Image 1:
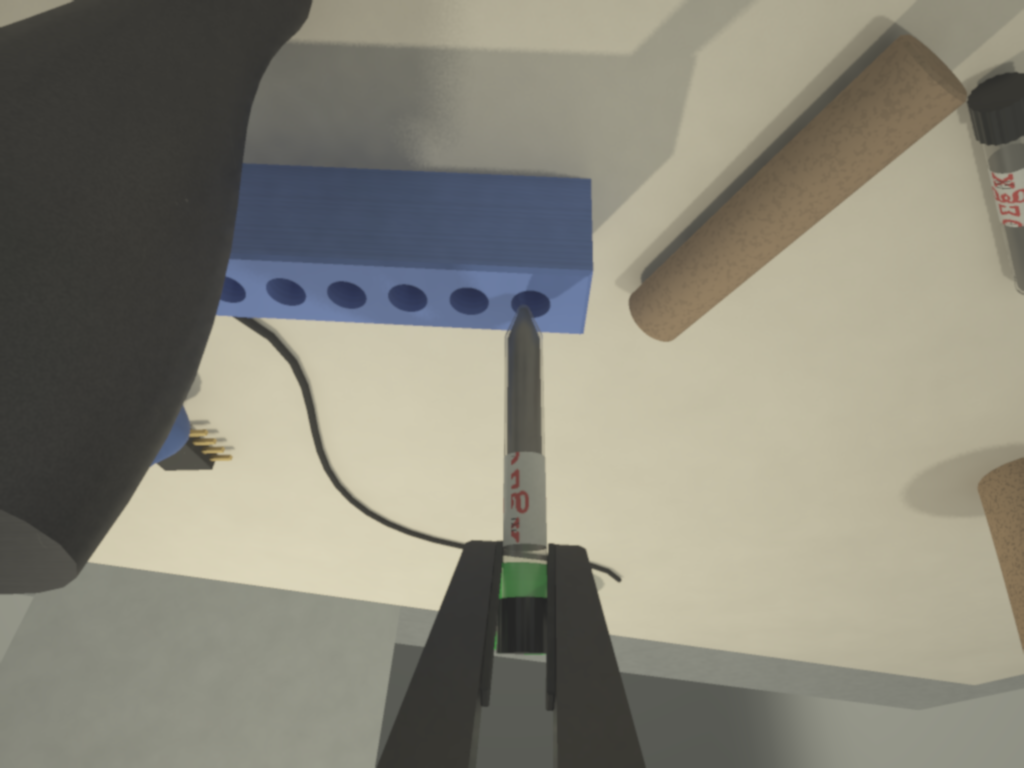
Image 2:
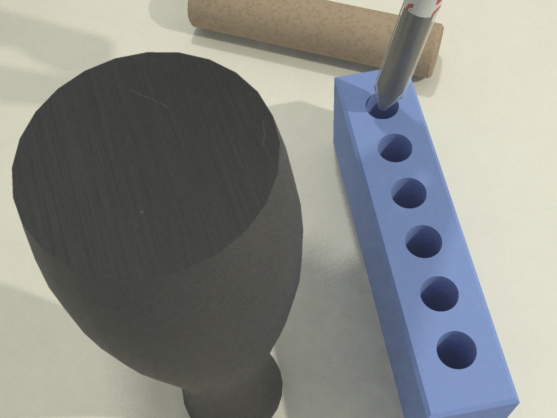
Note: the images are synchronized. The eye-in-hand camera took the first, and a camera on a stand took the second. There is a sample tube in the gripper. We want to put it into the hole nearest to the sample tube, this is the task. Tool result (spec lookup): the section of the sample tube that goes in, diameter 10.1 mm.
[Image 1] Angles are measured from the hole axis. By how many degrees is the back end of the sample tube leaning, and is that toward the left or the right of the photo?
3°, toward the right.
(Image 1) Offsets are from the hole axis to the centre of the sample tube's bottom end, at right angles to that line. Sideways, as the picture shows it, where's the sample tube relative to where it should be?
Too far left
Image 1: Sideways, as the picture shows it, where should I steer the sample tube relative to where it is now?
Further right
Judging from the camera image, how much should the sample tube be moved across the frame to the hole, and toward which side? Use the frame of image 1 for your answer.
1.9 mm toward the right
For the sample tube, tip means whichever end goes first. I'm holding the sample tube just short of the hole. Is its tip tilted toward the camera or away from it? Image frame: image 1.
Toward the camera.
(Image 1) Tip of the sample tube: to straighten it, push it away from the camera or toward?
Away
